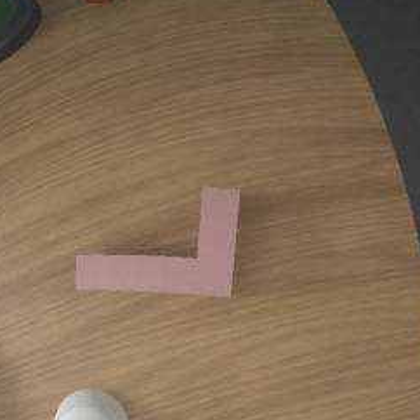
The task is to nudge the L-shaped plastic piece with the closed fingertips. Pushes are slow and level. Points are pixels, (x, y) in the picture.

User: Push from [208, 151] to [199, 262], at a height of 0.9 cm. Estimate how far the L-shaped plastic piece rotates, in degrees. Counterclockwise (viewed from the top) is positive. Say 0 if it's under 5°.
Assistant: -24

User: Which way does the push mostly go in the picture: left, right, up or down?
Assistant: down
